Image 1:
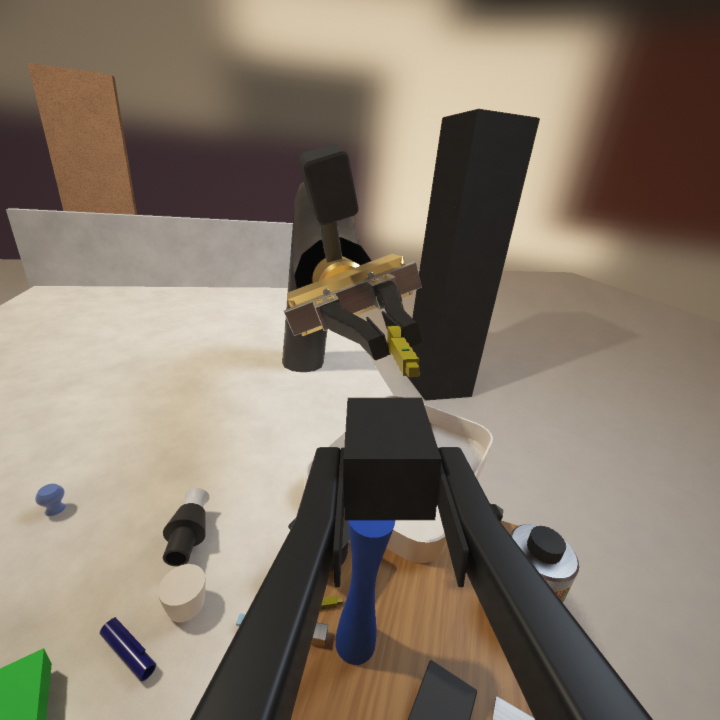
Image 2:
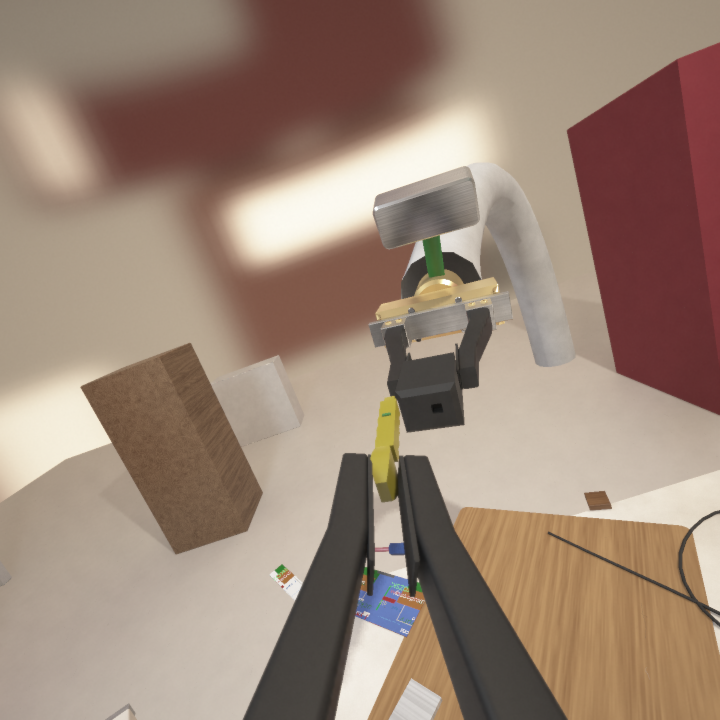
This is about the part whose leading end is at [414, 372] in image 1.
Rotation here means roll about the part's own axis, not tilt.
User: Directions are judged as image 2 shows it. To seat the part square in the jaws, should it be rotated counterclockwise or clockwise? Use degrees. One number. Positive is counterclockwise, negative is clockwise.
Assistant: -18
